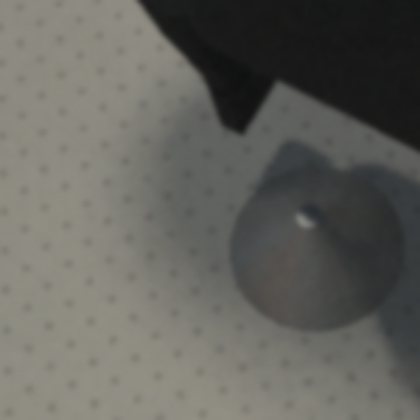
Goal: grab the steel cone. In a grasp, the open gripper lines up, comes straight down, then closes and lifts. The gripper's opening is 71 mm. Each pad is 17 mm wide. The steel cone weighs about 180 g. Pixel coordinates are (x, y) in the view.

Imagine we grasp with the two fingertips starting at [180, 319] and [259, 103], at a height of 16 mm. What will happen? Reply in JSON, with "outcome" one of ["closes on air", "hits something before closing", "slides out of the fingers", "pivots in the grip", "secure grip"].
{"outcome": "closes on air"}
